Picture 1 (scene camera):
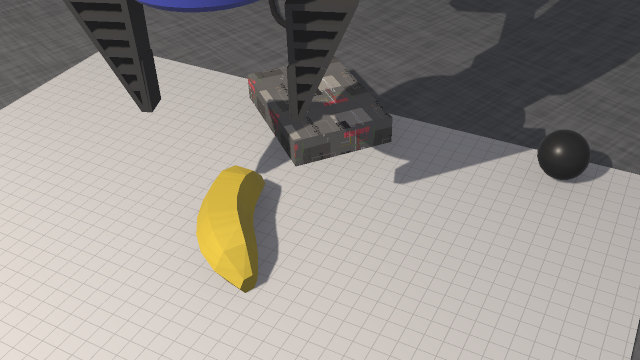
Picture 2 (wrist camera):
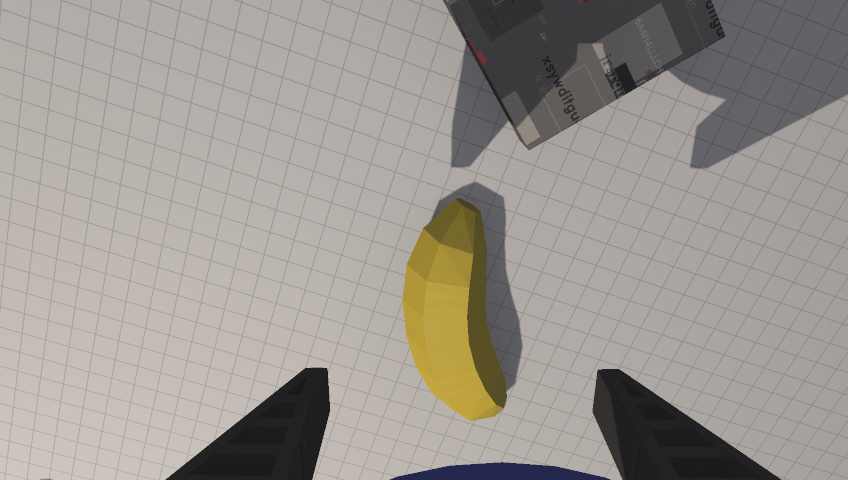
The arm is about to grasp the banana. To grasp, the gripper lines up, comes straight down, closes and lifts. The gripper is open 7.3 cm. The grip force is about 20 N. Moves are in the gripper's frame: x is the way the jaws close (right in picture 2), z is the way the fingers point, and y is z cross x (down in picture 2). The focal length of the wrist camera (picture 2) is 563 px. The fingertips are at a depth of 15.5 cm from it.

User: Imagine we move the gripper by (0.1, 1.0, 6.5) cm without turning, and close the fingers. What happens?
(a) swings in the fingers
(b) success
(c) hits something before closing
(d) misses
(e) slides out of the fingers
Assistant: b

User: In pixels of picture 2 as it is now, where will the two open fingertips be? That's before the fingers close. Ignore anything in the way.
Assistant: (360, 314) and (548, 315)

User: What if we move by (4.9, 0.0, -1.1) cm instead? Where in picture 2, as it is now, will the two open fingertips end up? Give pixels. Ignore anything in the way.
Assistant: (513, 415) and (798, 416)

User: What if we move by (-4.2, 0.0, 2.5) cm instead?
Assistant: (209, 342) and (439, 343)

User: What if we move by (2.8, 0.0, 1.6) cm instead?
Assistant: (430, 358) and (672, 360)
